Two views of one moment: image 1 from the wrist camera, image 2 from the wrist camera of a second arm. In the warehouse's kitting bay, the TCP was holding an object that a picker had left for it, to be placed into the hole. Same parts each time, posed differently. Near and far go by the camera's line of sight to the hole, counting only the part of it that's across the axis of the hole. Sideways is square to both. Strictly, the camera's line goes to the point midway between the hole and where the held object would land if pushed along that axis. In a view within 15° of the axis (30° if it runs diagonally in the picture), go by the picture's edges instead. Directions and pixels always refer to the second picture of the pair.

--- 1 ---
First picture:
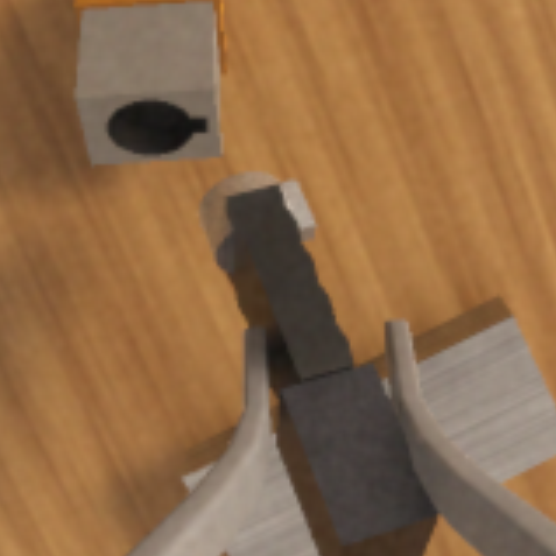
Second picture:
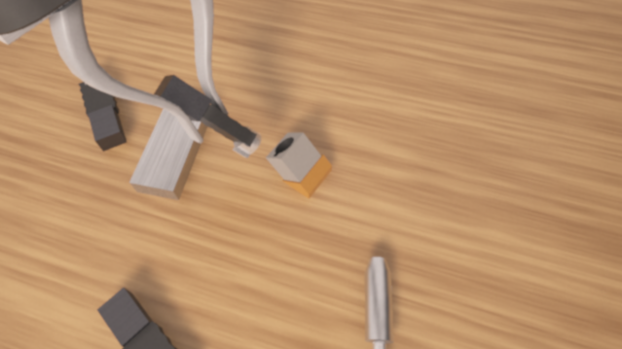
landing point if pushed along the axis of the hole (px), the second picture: (268, 161)
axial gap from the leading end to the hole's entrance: 13.3 mm

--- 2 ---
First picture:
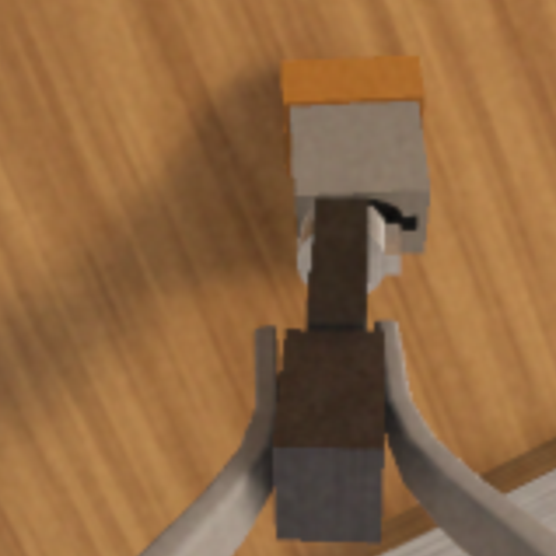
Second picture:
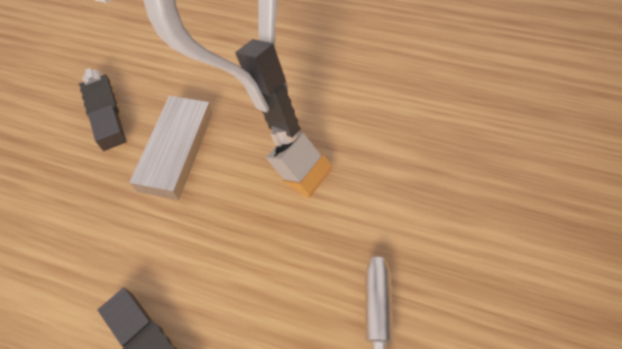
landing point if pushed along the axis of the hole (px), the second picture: (291, 141)
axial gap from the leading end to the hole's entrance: 3.9 mm
